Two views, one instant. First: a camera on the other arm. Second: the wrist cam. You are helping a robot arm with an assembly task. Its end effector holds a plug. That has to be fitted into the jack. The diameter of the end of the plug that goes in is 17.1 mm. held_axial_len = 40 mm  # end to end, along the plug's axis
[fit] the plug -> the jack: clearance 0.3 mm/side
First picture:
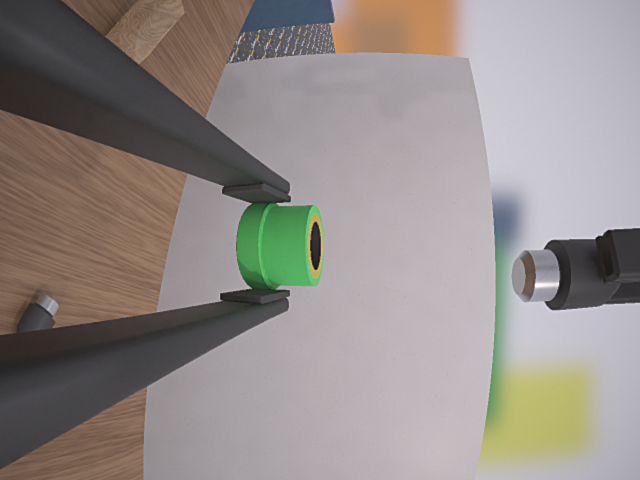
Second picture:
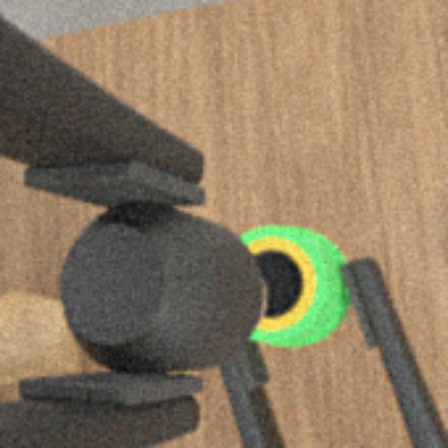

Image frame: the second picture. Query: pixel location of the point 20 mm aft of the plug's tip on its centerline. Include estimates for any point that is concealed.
(175, 293)
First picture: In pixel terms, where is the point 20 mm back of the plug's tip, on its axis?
(567, 274)
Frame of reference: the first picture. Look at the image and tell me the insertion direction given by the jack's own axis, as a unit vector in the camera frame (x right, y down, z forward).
[-0.98, 0.01, 0.22]
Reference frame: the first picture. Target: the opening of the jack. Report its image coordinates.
(315, 245)
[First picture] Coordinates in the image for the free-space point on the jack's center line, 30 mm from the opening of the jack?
(400, 245)
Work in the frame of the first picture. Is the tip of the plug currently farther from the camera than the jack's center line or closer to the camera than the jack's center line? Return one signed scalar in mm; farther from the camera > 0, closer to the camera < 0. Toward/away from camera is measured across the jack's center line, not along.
-10.4
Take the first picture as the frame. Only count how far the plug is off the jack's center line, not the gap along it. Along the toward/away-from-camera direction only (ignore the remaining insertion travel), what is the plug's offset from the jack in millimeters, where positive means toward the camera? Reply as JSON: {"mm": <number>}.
{"mm": 10.4}
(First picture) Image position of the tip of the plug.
(518, 276)
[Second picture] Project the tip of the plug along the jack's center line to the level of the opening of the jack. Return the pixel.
(323, 308)
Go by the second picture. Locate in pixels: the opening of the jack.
(270, 283)
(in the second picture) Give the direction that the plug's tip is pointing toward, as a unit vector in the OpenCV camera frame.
[0.26, 0.06, 0.96]
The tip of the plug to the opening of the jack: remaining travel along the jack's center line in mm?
69.5 mm
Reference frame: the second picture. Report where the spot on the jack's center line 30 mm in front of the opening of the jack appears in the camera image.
(229, 276)
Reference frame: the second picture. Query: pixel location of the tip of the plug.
(223, 299)
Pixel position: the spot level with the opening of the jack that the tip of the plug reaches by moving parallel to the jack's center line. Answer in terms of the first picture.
(308, 277)
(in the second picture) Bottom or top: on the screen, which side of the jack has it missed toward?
bottom
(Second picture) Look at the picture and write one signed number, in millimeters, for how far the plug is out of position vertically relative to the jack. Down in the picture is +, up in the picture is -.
+4.4 mm
